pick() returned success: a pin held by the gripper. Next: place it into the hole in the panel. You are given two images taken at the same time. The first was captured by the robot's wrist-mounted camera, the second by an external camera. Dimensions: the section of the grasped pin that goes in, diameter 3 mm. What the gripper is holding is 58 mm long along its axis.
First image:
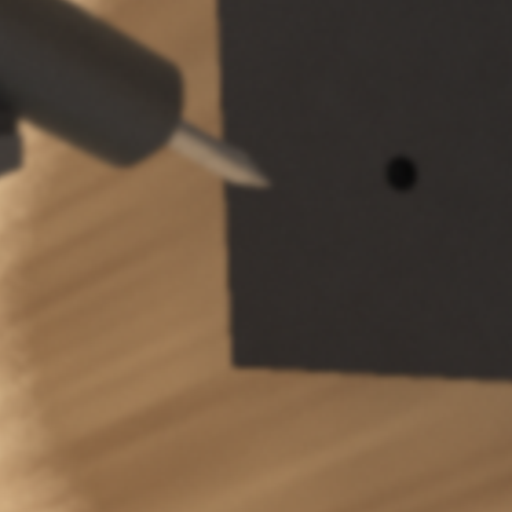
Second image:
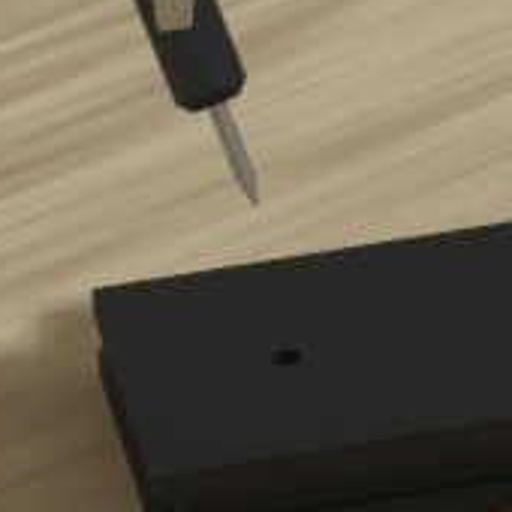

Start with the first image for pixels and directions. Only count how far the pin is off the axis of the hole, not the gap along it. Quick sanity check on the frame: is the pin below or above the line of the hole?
Above

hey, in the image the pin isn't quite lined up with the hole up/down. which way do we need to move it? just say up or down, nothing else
down

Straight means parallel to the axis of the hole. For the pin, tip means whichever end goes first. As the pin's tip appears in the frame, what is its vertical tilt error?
Tip tilted down

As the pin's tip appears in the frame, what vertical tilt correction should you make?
Tip tilted up

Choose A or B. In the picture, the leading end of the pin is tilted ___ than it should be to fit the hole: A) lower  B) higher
A

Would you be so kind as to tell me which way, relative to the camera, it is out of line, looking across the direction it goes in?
Away from the camera

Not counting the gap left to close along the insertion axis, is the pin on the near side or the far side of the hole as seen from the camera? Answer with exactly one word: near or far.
far

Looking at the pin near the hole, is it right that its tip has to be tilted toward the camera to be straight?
No

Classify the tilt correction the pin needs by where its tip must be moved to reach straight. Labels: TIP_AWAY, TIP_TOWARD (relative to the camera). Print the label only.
TIP_AWAY
